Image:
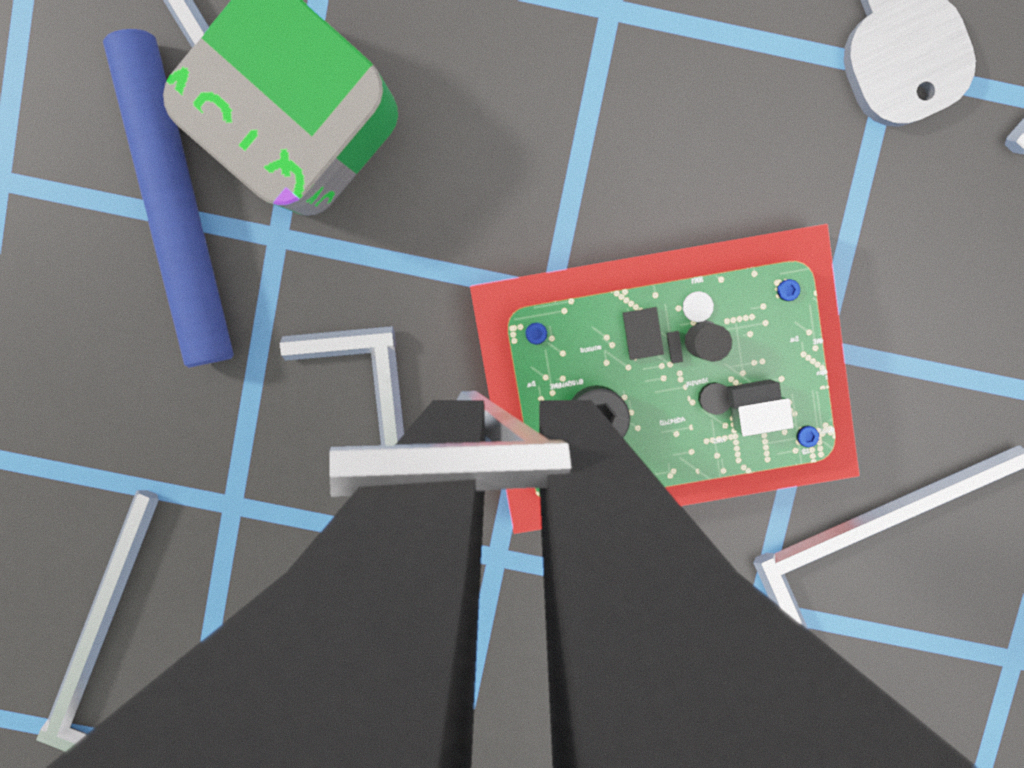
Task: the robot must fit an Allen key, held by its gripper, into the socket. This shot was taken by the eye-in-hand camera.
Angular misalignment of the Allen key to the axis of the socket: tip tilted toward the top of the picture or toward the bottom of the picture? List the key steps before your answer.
Tip at (468, 403)
50 mm back along its center line: (521, 448)
If it were straight, that would be at (445, 461)
The difference has a component of 12.0 px toward the top of the picture
At about 8.54 px/mm, that's 12.0 / 8.54 = 1.4 mm
Its back end leans asin(1.4 / 50) = 2° that way, so its tip points toward the bottom of the picture
Answer: down
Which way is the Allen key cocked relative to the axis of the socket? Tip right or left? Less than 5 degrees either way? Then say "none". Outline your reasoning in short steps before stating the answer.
Tip at (468, 403)
50 mm back along its center line: (521, 448)
If it were straight, that would be at (445, 461)
The difference has a component of 76.1 px right
At about 8.67 px/mm, that's 76.1 / 8.67 = 8.8 mm
Its back end leans asin(8.8 / 50) = 10° that way, so its tip points left
Answer: left
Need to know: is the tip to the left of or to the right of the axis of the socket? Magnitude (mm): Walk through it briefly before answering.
Tip at (468, 403), socket at (600, 419)
Gap along the axis ≈ 10.9 mm
Pushed straight in, it lands at (471, 395)
Its miss has a component of 128.9 px left
Scale that way ≈ 5.25 px/mm
Offset = 128.9 / 5.25 = 24.6 mm
Answer: left, 24.6 mm
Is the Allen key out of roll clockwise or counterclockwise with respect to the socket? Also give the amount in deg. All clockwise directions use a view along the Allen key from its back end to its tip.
clockwise, 10 degrees
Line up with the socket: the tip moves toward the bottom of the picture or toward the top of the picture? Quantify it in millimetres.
down, 4.5 mm
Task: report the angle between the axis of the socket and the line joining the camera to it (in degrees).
11 degrees
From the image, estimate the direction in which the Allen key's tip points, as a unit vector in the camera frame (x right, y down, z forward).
[-0.18, -0.08, 0.98]
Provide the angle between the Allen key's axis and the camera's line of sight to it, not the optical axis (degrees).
9 degrees
